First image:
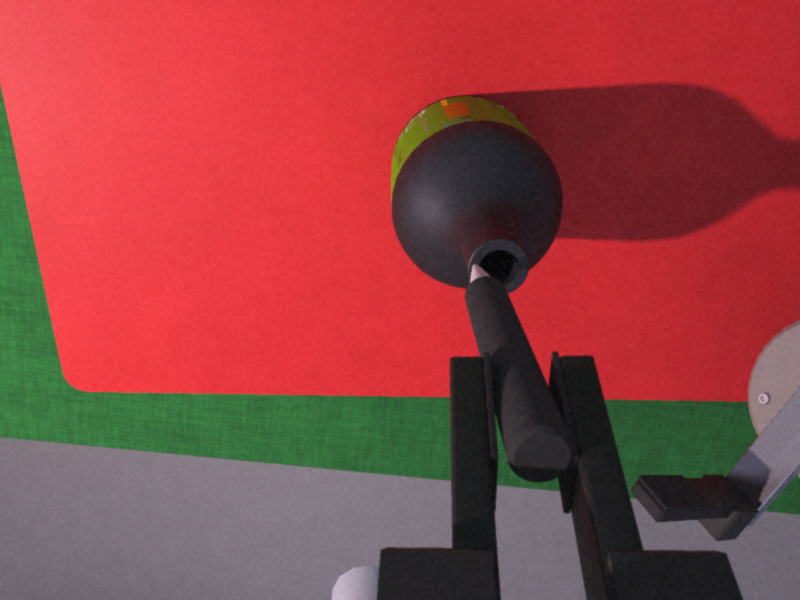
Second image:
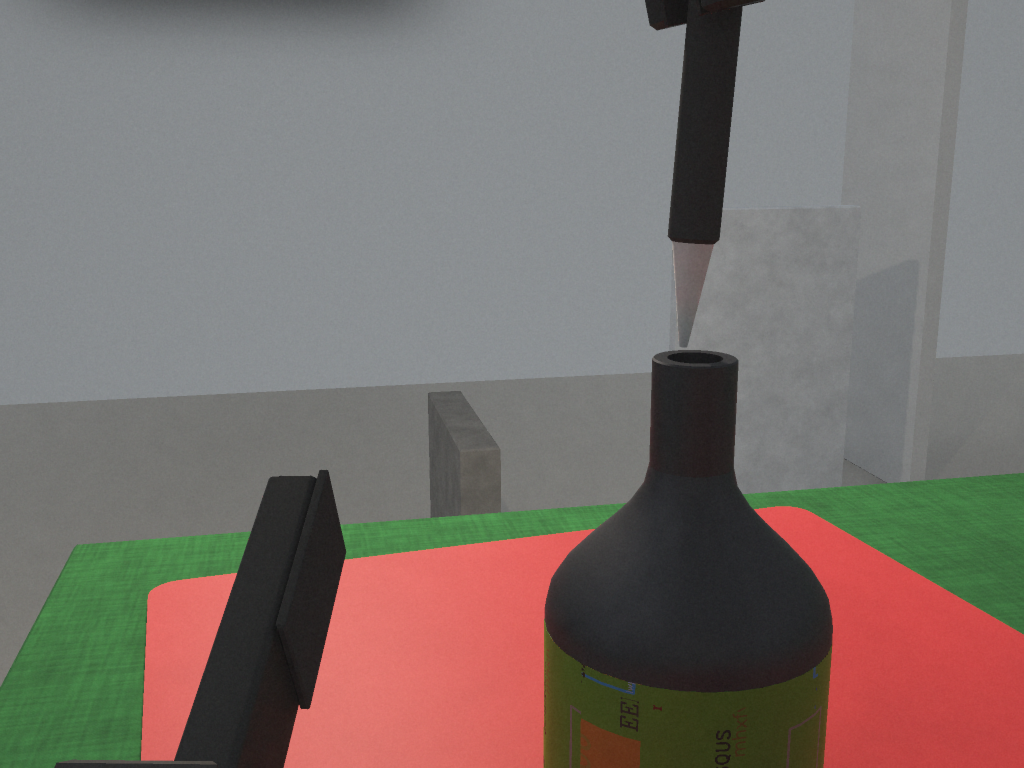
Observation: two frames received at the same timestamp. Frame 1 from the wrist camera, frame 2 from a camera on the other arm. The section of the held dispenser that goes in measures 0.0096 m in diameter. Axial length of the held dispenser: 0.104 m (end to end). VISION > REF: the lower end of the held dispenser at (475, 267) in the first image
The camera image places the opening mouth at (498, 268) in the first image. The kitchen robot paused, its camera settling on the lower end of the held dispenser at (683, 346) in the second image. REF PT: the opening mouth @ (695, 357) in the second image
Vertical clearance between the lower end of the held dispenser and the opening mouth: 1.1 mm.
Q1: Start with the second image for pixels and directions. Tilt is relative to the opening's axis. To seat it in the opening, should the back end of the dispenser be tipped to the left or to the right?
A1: left

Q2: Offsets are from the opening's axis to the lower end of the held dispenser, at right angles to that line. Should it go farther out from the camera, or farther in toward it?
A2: Farther in toward the camera, 7.1 mm.

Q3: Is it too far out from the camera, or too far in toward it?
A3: Too far out from the camera, 7.1 mm.

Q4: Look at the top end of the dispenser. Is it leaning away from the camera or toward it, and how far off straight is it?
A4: Away from the camera, 2 degrees

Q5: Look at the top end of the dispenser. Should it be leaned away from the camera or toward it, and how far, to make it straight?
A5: Toward the camera, 2 degrees

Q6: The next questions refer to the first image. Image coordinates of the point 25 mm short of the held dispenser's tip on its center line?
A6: (485, 295)

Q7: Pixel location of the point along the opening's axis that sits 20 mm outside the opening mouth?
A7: (508, 294)

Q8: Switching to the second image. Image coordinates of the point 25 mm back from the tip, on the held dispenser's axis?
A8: (693, 240)

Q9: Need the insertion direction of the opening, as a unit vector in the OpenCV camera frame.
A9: [0.00, 0.97, 0.23]

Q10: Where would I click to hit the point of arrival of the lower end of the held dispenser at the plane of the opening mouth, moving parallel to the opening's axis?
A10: (683, 351)

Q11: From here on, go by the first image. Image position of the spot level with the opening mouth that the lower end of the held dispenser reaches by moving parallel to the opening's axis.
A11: (475, 265)
